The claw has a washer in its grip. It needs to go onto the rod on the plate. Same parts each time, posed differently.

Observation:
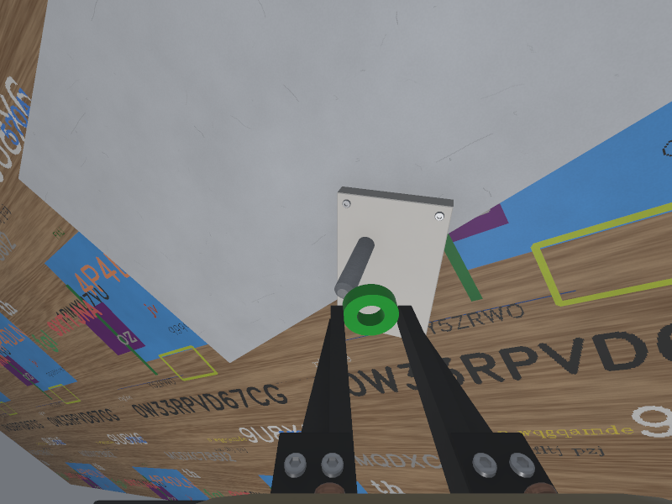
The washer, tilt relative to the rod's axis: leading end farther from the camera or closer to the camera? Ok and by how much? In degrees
5 degrees farther
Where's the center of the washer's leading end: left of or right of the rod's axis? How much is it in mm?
12 mm right
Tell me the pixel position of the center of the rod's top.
(343, 294)
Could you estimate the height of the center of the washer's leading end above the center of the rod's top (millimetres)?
6

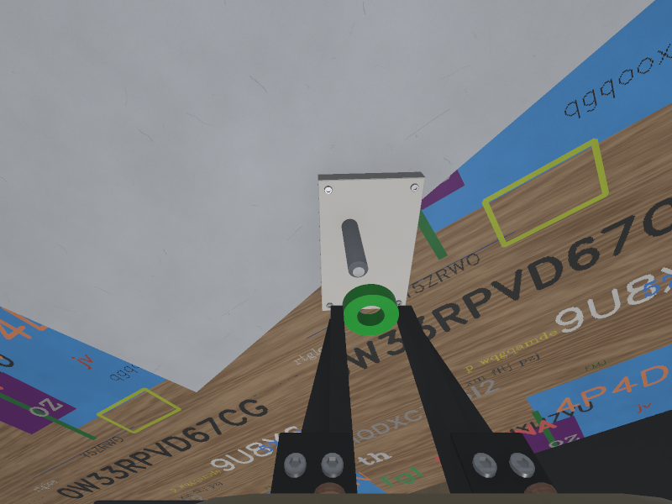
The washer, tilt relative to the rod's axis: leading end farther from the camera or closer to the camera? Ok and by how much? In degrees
1 degree farther
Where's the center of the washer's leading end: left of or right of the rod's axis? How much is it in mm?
2 mm right
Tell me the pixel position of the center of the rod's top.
(358, 272)
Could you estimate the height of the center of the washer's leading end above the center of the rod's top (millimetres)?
20

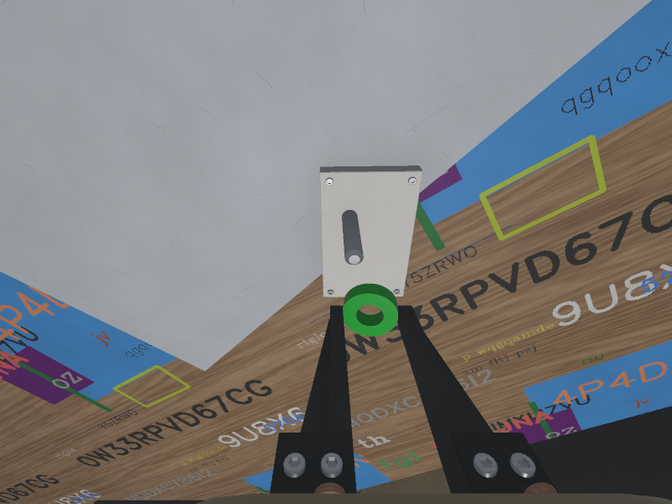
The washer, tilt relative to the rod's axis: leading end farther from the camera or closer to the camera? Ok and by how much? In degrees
5 degrees farther
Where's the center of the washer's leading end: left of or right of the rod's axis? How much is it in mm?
5 mm right
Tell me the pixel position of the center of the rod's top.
(354, 259)
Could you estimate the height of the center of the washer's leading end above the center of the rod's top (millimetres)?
31

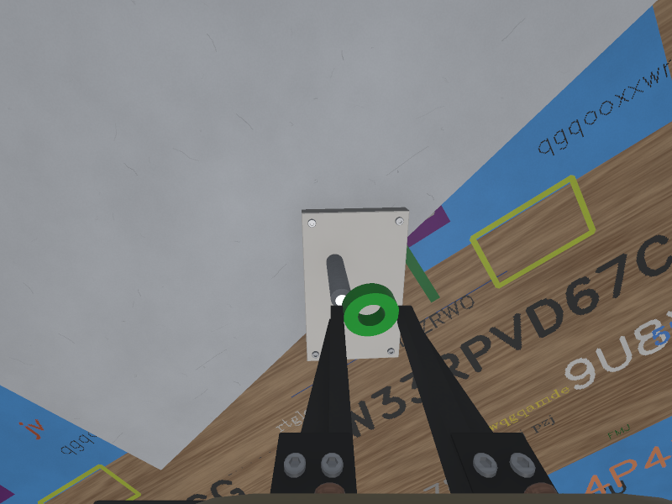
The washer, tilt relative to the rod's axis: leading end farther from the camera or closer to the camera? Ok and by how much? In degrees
10 degrees closer
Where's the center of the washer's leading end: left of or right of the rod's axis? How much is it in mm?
10 mm right
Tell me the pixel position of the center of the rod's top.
(341, 300)
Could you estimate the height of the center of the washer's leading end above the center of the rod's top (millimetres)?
4

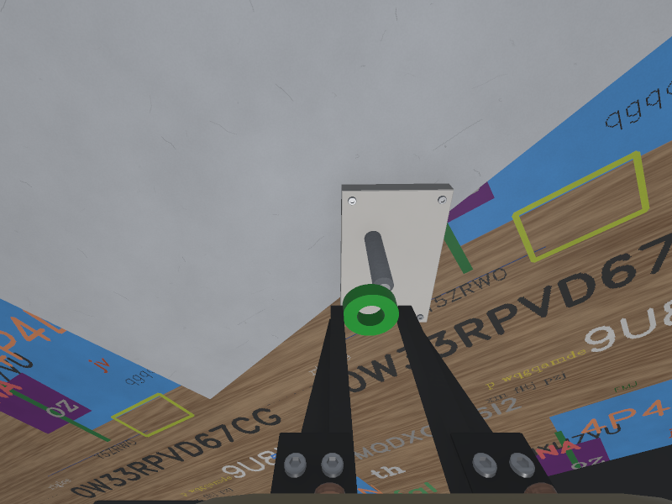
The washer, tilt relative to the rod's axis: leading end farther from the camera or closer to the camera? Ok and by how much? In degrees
0 degrees
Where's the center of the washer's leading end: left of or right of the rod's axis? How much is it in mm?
8 mm left
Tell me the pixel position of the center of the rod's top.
(384, 288)
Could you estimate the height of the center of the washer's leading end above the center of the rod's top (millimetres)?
11

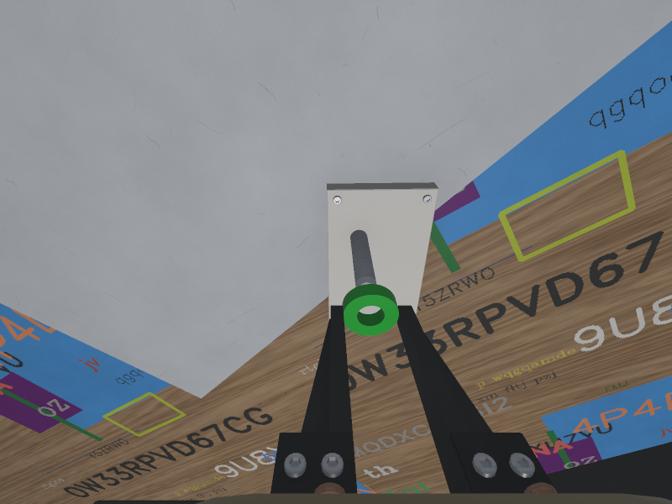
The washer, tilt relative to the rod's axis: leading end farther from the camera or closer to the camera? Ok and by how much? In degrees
0 degrees
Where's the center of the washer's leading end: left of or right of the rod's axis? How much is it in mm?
0 mm
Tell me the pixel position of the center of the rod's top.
(366, 287)
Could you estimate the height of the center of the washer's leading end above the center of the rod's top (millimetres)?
11

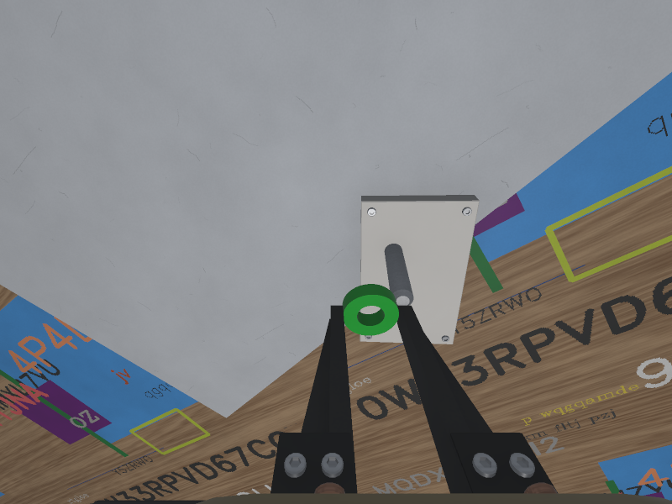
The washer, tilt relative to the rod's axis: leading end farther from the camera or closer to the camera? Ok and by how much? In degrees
5 degrees closer
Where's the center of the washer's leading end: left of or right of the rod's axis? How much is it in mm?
14 mm left
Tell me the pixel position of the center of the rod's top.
(402, 301)
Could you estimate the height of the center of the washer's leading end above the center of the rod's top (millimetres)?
3

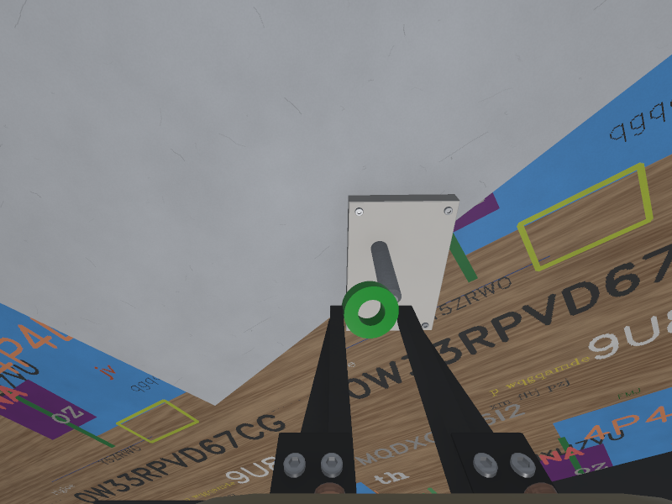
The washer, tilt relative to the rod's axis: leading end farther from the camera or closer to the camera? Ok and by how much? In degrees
17 degrees farther
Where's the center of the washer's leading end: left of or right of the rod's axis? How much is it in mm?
11 mm left
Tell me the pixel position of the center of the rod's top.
(391, 300)
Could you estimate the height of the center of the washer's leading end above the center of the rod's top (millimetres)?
9
